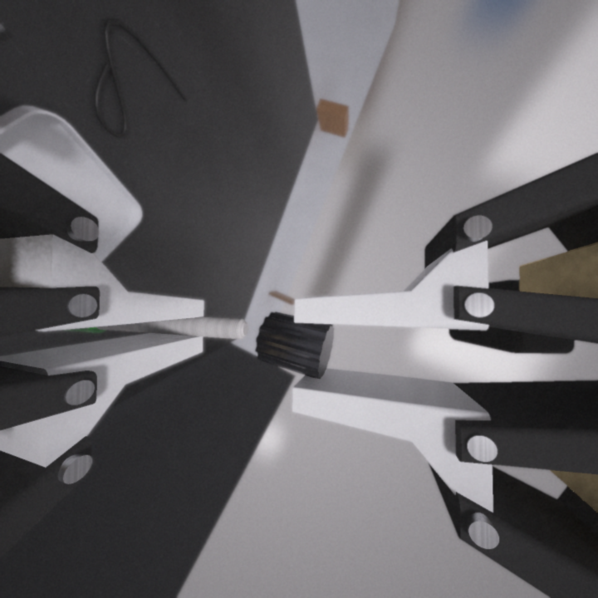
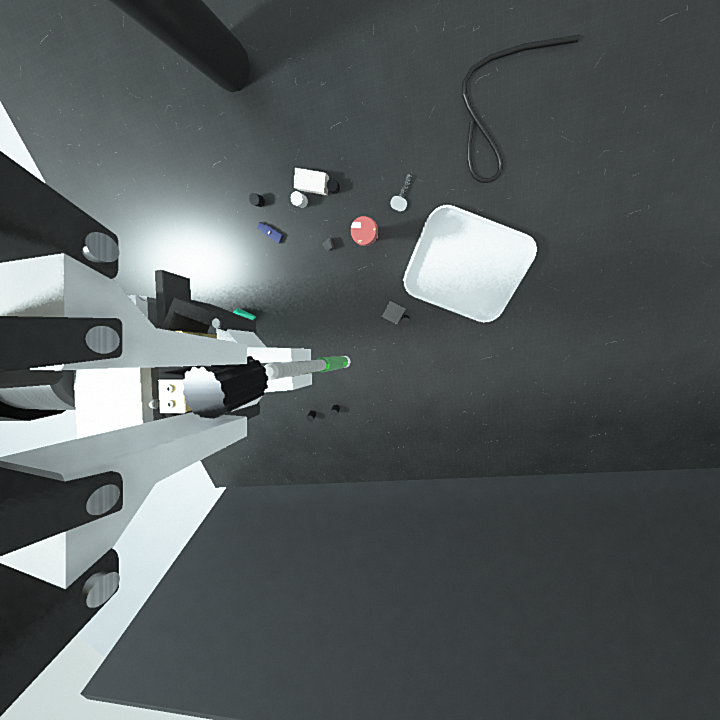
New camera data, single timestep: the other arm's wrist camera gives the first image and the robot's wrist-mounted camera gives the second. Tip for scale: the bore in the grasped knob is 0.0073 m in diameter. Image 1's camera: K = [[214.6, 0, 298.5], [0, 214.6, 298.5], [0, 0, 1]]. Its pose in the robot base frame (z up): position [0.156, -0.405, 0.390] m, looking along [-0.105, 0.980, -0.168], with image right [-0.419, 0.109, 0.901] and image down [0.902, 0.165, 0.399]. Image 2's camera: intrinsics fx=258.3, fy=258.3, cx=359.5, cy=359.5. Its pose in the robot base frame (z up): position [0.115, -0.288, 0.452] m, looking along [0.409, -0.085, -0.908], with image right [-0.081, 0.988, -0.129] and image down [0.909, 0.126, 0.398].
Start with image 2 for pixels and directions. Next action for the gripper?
Swing the grasped knob's tail end 8° up in the image and 9° closer to the camera, pivoting on its leading end. Shift the grasped knob 1.1 mm up in the image and 2.3 mm closer to the camera. Then slide it straight on.
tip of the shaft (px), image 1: (246, 329)
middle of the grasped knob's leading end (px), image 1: (269, 335)
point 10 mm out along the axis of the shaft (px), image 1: (273, 330)
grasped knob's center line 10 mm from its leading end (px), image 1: (297, 343)
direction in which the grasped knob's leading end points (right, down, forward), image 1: [-0.92, -0.18, 0.35]
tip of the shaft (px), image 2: (268, 371)
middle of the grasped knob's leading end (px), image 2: (249, 377)
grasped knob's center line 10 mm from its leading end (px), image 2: (228, 385)
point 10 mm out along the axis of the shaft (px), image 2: (254, 373)
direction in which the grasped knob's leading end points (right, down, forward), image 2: [0.32, -0.18, 0.93]
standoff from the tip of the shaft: 9.3 mm
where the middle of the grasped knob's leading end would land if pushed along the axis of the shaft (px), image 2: (263, 375)
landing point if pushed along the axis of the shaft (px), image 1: (243, 334)
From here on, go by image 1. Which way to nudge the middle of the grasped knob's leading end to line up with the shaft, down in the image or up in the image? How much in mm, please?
1.7 mm up
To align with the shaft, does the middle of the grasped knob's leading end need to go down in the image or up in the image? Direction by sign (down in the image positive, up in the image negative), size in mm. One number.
-1.7
